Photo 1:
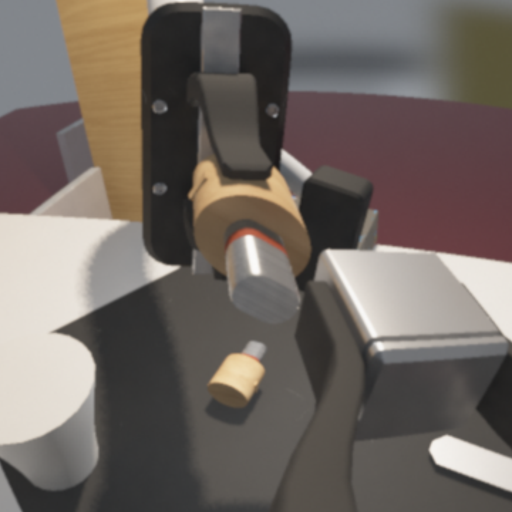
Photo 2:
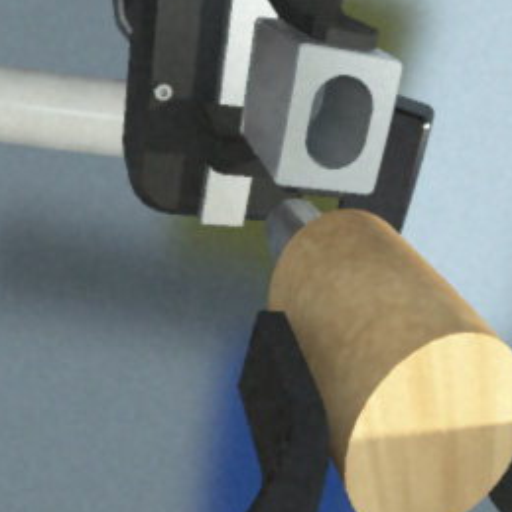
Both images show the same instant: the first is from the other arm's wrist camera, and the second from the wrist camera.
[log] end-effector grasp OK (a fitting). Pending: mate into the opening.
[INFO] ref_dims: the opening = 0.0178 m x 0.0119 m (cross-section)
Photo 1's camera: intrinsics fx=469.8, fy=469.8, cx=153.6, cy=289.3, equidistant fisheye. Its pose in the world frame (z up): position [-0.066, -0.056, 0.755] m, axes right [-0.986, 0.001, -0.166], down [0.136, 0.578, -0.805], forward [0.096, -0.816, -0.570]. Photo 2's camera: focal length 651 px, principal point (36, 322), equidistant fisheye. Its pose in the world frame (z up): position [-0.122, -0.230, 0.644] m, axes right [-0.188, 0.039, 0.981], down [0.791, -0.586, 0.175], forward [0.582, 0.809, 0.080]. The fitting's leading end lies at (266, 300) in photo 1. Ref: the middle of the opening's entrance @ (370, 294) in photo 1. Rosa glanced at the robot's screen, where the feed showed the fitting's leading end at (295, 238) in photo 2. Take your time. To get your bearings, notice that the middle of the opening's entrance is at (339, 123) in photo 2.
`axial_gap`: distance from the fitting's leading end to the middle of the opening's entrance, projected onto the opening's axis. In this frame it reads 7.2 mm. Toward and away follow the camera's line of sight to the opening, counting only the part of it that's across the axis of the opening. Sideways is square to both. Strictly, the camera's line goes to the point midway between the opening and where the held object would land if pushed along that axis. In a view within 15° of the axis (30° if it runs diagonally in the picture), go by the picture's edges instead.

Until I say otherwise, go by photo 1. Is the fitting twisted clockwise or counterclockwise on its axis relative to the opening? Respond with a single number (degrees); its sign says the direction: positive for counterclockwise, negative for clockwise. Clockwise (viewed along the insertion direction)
29

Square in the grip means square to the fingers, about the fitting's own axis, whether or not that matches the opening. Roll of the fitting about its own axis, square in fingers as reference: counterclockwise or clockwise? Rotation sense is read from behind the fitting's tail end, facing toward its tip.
Counterclockwise

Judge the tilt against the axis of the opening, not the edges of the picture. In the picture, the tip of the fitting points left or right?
left

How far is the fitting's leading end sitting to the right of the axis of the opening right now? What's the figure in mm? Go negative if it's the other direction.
-20
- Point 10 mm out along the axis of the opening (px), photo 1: (354, 267)
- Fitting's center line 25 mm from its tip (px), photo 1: (253, 239)
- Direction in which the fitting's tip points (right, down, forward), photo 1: [-0.06, 0.60, -0.80]
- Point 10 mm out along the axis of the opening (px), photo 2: (361, 143)
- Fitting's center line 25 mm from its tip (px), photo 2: (351, 312)
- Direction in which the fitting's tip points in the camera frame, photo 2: [0.01, -0.53, 0.85]
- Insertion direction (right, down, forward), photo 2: [0.04, -0.59, 0.81]
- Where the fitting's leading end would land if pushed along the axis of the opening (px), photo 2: (284, 219)
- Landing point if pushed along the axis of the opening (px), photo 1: (272, 322)

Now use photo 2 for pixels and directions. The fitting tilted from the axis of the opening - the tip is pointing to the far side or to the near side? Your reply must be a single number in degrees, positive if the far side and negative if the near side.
1
